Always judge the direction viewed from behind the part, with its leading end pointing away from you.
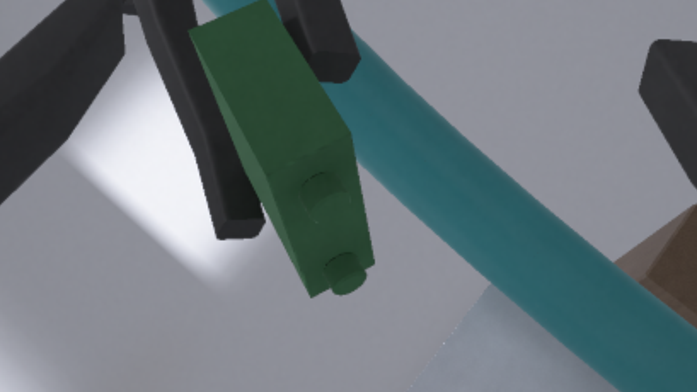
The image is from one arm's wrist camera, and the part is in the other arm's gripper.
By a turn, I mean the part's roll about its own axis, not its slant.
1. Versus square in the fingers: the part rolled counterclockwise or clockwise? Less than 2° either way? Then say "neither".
clockwise
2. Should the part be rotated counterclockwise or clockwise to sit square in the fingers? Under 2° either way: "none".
counterclockwise
